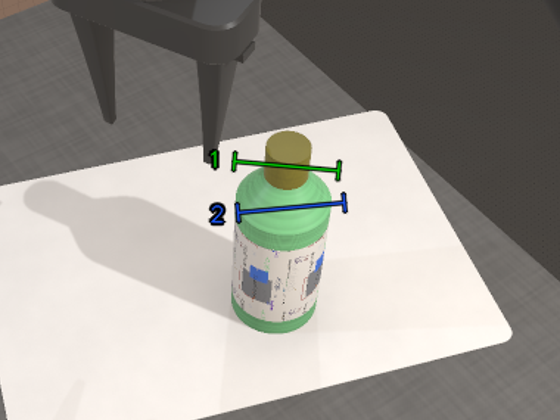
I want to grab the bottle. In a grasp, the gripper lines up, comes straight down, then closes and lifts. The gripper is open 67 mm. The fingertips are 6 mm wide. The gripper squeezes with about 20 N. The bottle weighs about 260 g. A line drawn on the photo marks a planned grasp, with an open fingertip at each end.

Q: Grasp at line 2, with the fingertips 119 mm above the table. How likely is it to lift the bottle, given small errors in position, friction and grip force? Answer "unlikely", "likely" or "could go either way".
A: unlikely
